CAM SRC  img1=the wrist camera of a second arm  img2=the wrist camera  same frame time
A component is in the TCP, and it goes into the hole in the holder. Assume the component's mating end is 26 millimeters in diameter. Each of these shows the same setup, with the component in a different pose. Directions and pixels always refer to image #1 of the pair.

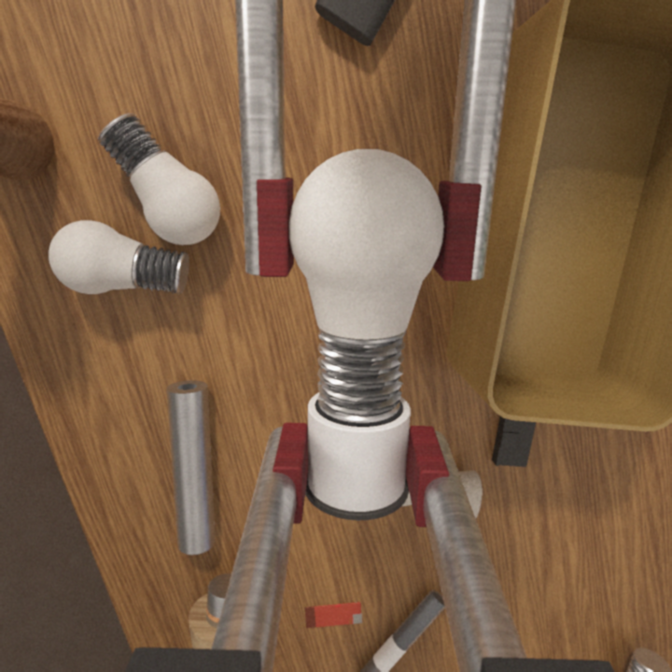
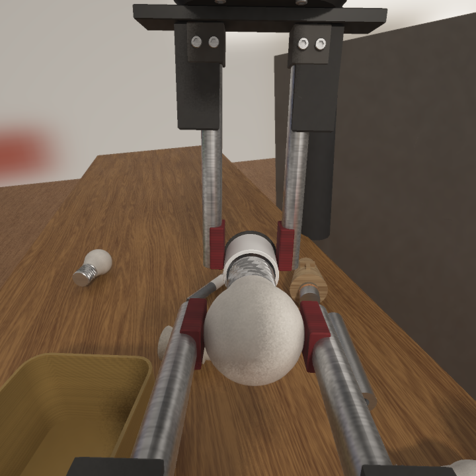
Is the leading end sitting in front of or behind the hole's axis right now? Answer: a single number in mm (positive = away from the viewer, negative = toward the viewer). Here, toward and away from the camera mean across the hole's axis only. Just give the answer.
0
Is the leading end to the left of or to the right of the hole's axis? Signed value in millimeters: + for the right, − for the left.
0
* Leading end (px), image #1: (359,404)

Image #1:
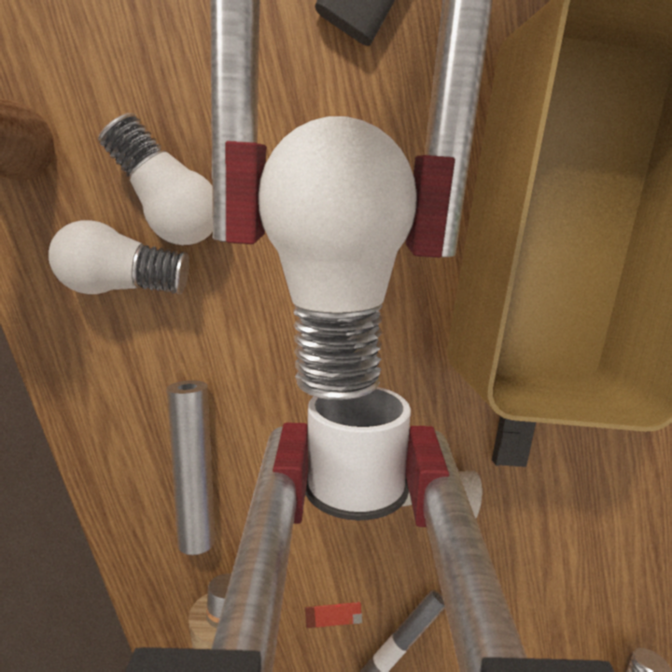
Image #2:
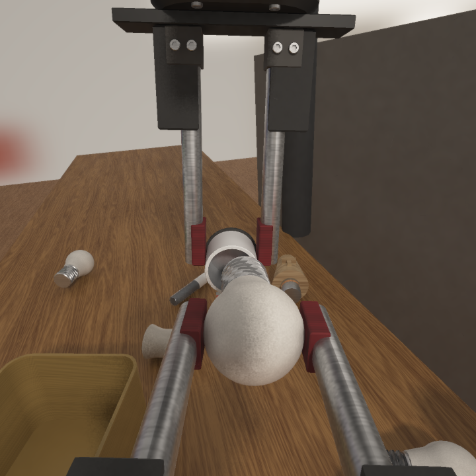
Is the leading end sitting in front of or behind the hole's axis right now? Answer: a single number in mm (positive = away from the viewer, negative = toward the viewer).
-1
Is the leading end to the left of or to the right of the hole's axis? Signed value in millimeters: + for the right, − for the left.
-7
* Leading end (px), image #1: (338,382)

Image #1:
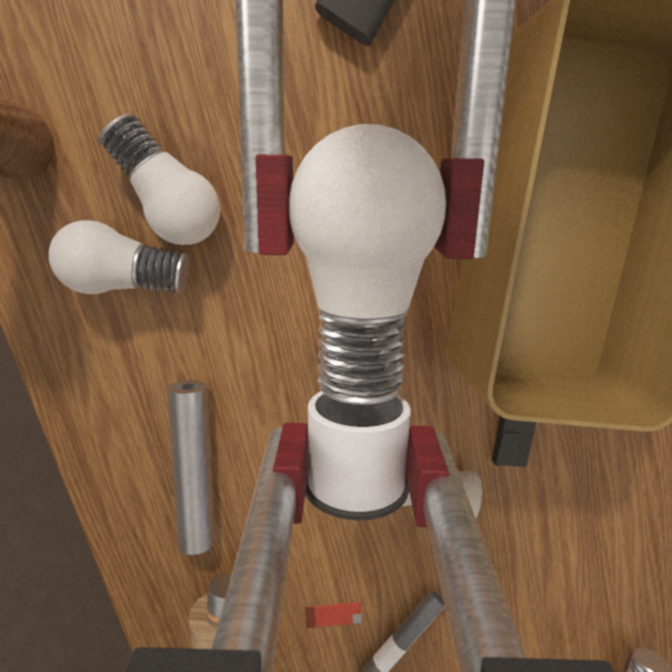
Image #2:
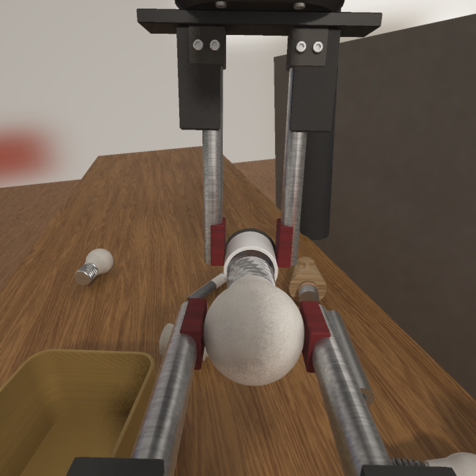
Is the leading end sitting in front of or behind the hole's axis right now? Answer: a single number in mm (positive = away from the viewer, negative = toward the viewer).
0
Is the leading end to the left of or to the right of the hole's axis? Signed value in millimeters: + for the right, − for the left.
0
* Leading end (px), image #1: (359,387)
